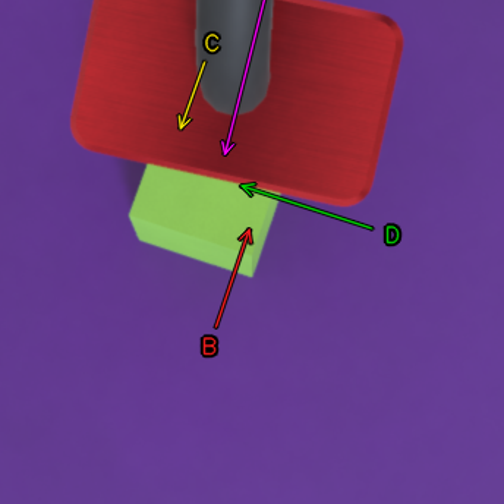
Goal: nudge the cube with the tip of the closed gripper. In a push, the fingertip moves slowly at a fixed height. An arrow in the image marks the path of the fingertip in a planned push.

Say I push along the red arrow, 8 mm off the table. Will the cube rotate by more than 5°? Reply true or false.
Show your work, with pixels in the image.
The push goes from [215, 327] to [249, 229].
In the image, it goes mostly up.
The center of mass is at [213, 190]. Projected to the push's height, it's at [214, 197].
The push's line passes right of the center of mass.
Pushing up, right of the center of mass, turns it counterclockwise.
Answer: true
